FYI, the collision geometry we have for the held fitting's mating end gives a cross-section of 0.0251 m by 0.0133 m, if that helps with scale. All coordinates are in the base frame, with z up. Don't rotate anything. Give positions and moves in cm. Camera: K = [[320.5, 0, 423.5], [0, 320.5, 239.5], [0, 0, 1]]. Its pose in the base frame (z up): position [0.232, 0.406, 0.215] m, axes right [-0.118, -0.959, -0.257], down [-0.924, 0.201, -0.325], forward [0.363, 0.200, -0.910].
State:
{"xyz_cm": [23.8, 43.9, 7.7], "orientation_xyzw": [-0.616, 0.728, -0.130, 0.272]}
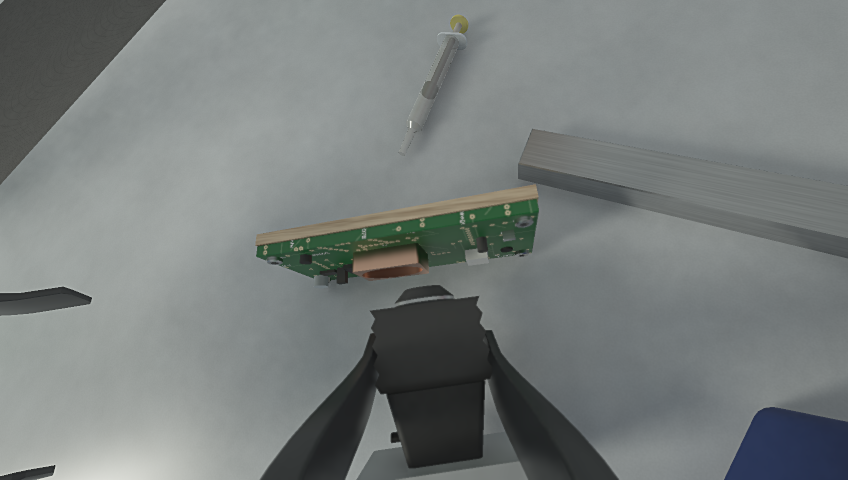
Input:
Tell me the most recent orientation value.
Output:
[-0.616, 0.728, -0.130, 0.272]
